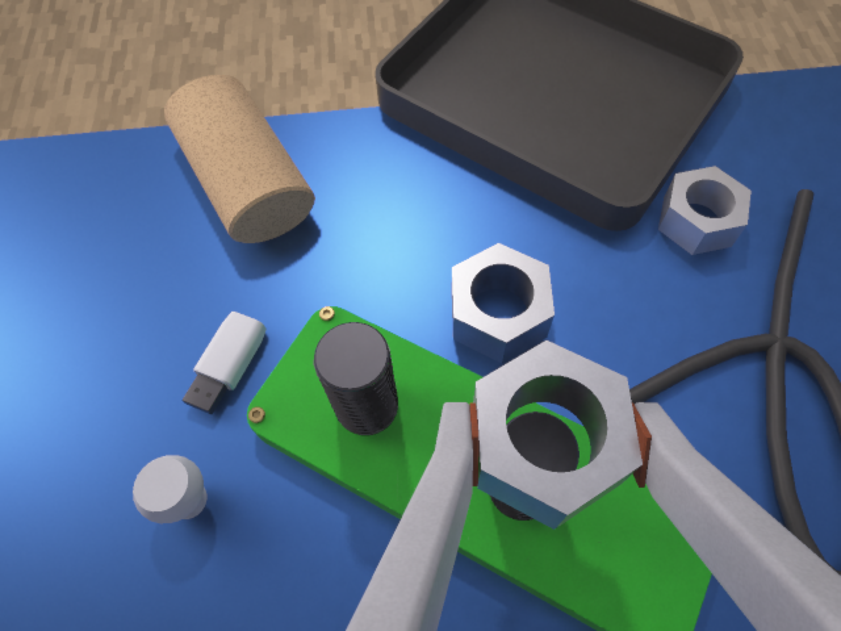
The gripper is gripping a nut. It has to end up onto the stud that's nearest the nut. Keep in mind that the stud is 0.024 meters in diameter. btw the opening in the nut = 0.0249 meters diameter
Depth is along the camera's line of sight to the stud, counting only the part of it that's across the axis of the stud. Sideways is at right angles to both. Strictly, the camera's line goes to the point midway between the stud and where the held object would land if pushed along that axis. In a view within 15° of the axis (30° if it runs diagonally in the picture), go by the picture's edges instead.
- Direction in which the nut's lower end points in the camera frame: [0.01, 0.46, 0.89]
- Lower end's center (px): [544, 445]
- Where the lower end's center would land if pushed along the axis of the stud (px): [541, 451]
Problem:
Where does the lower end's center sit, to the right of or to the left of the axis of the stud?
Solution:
Right
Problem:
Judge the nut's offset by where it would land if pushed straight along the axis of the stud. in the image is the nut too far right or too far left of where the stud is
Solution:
too far right
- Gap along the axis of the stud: 6.2 mm
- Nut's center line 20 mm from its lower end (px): [556, 422]
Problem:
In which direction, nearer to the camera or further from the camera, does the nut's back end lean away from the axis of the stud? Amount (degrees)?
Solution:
0°
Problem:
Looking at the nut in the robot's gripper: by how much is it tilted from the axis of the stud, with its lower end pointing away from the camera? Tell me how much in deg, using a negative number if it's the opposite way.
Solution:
0
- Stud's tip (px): [538, 449]
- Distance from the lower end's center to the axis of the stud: 1.0 mm
